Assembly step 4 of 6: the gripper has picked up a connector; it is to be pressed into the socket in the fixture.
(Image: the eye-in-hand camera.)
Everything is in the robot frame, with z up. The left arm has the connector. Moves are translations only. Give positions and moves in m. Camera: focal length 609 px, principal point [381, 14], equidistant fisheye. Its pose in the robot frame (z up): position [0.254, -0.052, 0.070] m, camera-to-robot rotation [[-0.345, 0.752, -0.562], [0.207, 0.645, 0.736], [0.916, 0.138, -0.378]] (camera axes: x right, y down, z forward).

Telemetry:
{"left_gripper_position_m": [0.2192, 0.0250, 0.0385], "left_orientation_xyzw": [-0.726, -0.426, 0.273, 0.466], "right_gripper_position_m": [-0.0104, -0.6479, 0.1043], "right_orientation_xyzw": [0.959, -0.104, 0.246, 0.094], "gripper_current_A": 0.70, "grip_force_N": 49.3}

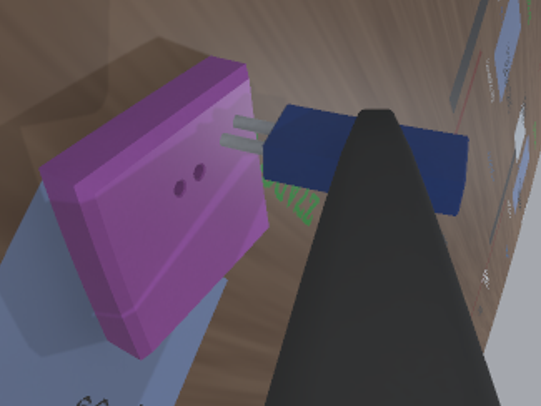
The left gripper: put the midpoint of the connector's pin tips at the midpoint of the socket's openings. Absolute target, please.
[0.2263, 0.0334, 0.0303]
